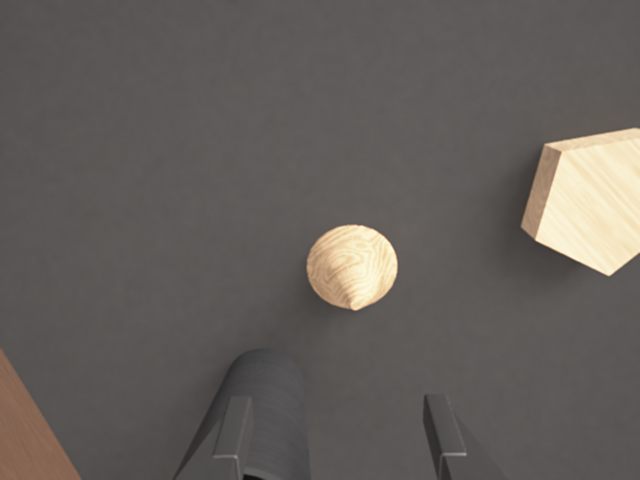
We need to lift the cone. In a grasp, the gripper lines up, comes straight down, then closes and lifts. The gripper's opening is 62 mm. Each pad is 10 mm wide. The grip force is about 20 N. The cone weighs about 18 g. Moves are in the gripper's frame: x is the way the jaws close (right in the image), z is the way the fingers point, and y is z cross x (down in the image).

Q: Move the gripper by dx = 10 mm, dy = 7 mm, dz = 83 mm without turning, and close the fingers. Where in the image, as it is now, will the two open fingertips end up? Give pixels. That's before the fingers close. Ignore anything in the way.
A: [295, 315] and [413, 313]

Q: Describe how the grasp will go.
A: A finger catches its edge, and pushes it aside.

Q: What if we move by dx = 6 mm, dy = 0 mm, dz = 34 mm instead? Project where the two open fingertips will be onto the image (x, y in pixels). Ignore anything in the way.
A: [279, 357] and [424, 355]

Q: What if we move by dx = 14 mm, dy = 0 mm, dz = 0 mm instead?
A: [290, 409] and [461, 407]

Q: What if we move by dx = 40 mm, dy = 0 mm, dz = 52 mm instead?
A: [354, 333] and [489, 331]

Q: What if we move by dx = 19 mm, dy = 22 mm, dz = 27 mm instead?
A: [309, 409] and [453, 407]
